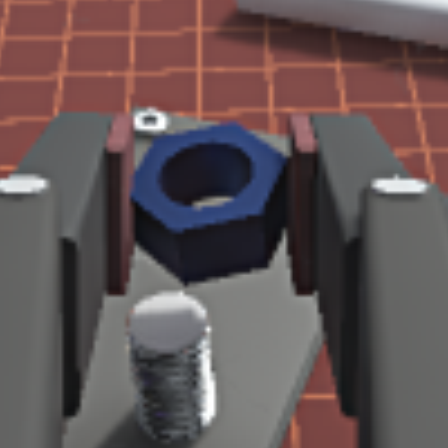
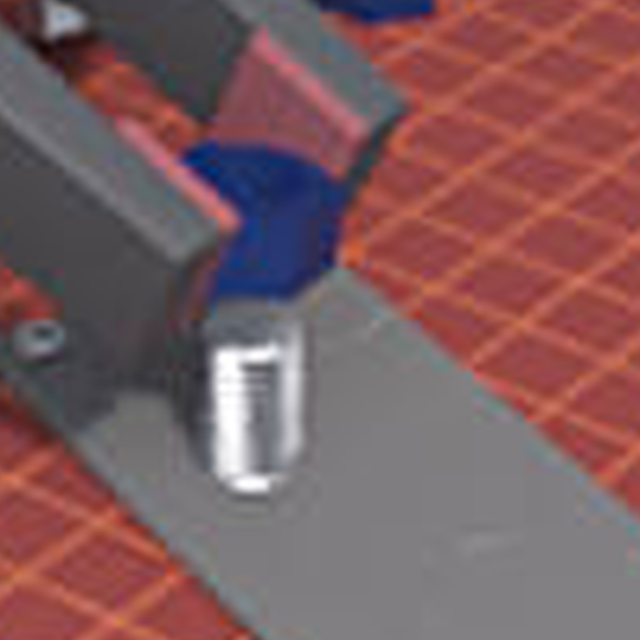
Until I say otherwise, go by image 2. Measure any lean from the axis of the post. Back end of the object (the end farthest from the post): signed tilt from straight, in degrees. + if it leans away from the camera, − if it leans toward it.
4°
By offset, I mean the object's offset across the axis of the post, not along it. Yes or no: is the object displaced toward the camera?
Yes
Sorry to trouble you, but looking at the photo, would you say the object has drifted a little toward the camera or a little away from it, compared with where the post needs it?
toward
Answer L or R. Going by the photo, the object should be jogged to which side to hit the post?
R
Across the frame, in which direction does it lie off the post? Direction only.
left
